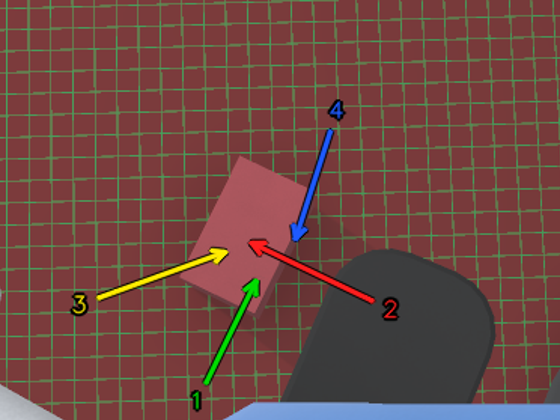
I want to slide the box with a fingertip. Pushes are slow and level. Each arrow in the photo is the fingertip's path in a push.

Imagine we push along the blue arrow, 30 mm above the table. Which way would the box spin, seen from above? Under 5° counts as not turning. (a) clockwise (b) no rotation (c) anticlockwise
a

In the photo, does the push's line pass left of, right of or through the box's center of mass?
Right of it

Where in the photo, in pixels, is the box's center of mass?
(249, 240)

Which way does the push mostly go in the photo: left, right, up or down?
down

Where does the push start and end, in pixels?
From (330, 131) to (295, 238)
